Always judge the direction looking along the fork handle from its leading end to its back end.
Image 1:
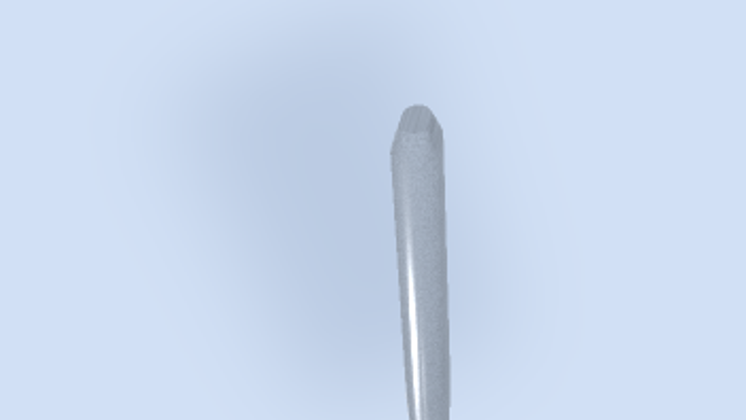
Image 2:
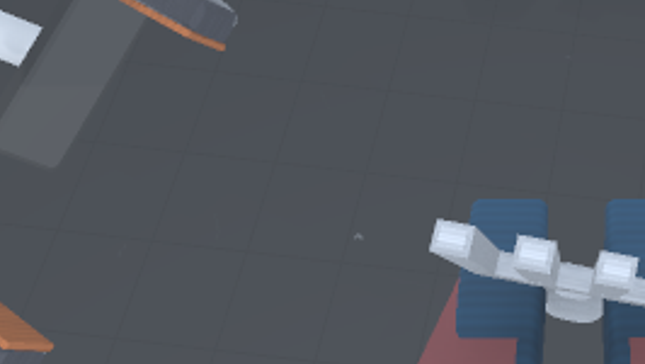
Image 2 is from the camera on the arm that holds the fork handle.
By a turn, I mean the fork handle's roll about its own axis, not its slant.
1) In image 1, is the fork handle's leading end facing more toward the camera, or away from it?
Toward

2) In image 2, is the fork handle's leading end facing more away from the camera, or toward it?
Away

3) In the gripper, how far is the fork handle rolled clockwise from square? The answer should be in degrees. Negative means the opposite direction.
-10

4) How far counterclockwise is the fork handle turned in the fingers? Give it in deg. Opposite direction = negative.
10
